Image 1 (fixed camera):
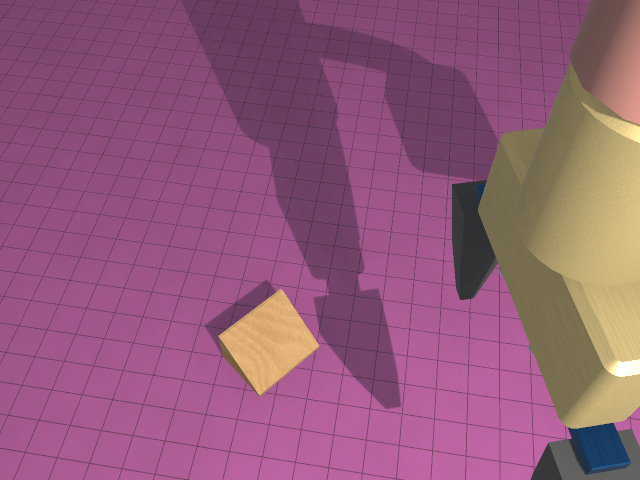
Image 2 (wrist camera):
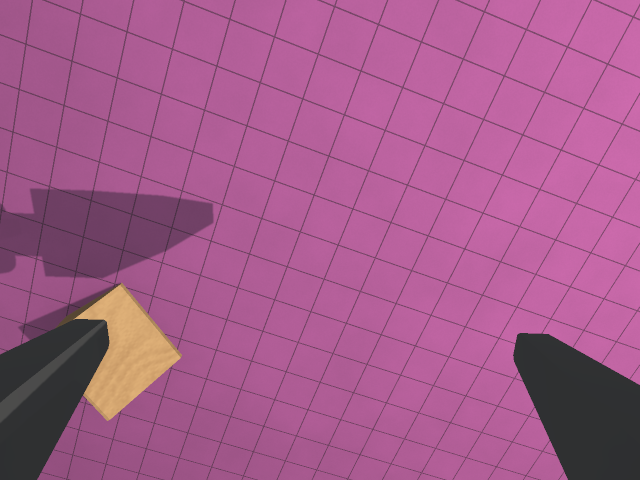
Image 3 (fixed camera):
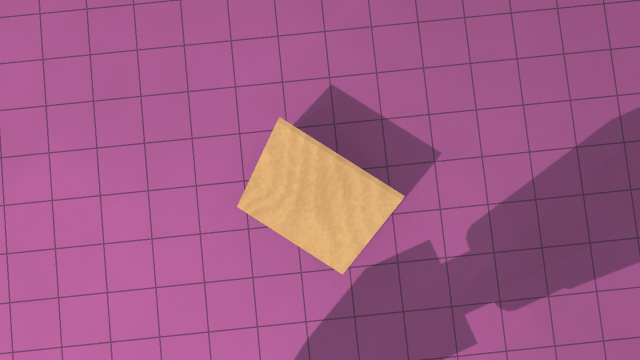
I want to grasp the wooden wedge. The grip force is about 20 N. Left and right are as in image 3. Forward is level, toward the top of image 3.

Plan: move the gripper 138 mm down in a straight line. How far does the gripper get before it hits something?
All the way
